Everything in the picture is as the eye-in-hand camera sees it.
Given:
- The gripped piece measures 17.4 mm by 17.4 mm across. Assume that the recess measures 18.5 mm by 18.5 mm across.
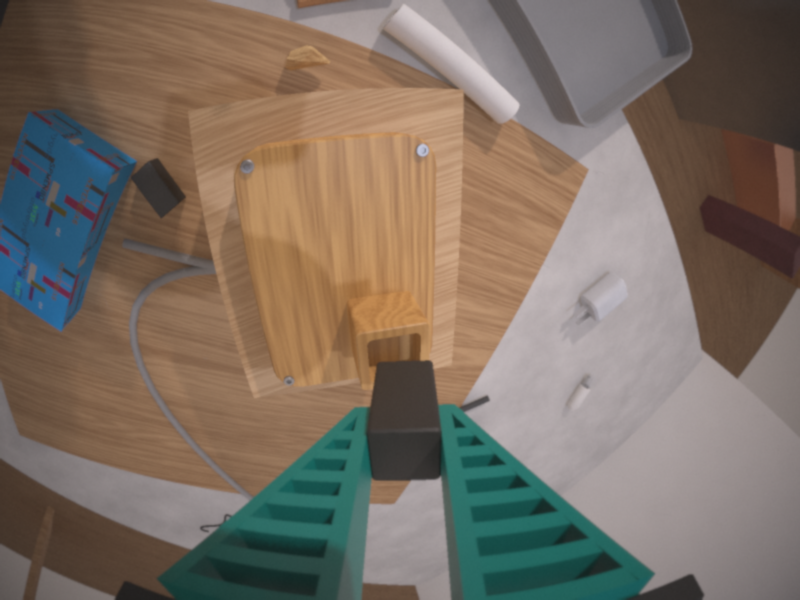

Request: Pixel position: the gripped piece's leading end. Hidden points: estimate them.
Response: (405, 384)

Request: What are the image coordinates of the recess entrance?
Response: (395, 358)

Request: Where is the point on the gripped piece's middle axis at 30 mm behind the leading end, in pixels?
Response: (405, 446)

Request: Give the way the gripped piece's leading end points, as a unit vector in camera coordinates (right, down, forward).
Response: [0.02, -0.32, 0.95]

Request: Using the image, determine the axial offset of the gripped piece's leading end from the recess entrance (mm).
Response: 13.4 mm

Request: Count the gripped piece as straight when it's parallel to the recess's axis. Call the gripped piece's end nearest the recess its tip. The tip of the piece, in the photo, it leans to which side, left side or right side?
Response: right

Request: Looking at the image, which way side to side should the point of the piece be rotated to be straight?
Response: Left

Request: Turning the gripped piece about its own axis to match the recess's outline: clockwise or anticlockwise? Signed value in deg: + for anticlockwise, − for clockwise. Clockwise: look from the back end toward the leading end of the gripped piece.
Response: 0

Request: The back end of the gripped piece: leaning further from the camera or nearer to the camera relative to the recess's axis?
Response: nearer
